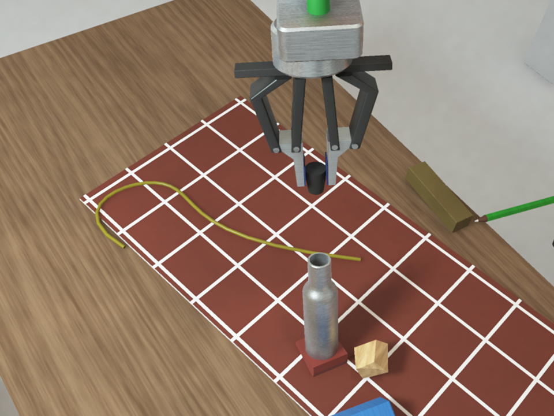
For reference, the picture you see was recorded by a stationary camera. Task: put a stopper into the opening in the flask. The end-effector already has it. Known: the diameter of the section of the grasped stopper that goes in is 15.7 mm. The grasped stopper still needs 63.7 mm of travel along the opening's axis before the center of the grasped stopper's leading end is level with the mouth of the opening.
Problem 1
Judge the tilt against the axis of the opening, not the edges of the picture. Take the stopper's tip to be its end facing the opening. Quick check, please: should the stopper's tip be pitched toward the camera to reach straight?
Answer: Yes
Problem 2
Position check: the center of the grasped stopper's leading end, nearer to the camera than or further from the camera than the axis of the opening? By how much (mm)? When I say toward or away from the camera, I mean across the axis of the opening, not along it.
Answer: 12.0 mm further
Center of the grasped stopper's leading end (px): [315, 189]
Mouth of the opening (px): [319, 259]
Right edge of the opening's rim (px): [329, 259]
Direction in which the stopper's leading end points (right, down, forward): [0.05, 0.73, 0.68]
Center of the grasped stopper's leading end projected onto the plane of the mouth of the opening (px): [317, 250]
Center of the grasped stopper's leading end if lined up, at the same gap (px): [317, 198]
